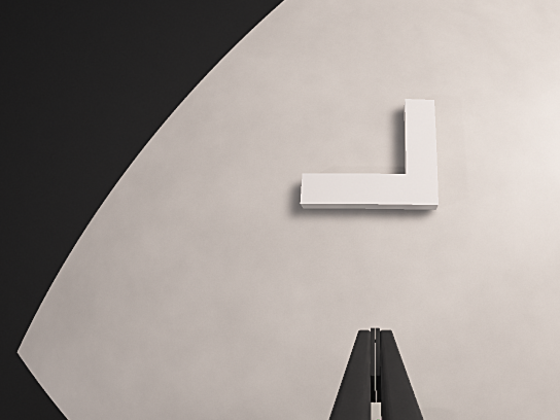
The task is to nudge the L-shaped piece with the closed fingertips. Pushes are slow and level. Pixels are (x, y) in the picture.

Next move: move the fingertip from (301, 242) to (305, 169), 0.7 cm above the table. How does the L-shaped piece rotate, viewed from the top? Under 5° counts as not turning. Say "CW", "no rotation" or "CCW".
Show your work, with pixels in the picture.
In the picture, it goes mostly up.
The center of mass is at (390, 169).
The push's line passes left of the center of mass.
Pushing up, left of the center of mass, turns it clockwise.
Answer: CW
